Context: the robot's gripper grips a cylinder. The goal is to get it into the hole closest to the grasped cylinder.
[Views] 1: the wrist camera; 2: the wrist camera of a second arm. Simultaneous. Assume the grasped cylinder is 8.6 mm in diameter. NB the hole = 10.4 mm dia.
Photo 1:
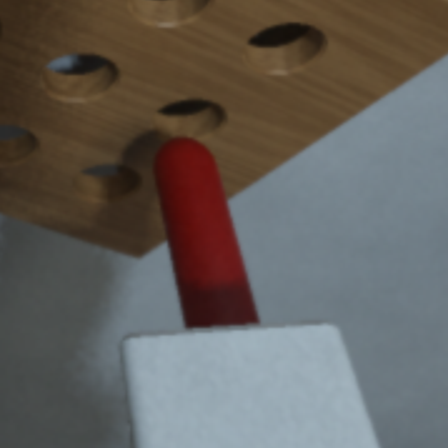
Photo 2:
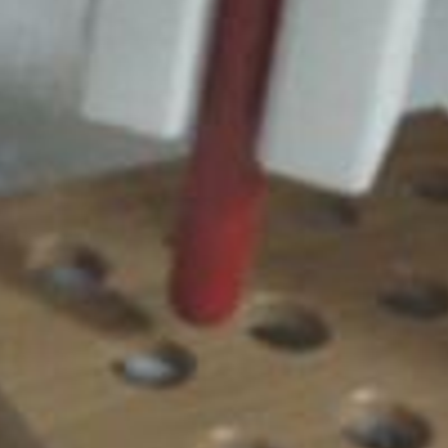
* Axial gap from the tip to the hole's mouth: 5 mm
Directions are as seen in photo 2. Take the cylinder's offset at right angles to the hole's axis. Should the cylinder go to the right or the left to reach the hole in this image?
The left
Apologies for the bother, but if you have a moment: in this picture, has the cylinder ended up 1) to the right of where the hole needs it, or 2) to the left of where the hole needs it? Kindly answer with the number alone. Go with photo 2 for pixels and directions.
1
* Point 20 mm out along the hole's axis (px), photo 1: [226, 270]
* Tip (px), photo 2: [198, 320]
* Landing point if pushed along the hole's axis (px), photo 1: [170, 106]
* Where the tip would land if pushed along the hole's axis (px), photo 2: [191, 357]
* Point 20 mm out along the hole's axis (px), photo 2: [175, 217]
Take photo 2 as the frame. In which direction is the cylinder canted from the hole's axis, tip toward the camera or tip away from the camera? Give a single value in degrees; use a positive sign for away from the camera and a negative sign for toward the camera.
-0.1
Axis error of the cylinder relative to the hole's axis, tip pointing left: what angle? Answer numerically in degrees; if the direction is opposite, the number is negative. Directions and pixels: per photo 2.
-0.7
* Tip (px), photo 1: [178, 141]
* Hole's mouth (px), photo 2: [149, 357]
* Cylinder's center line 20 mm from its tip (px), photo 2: [224, 177]
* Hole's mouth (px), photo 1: [188, 122]
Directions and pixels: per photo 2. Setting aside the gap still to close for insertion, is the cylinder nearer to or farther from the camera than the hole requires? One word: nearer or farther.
farther
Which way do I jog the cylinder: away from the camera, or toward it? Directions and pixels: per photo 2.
toward
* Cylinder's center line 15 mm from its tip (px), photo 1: [206, 258]
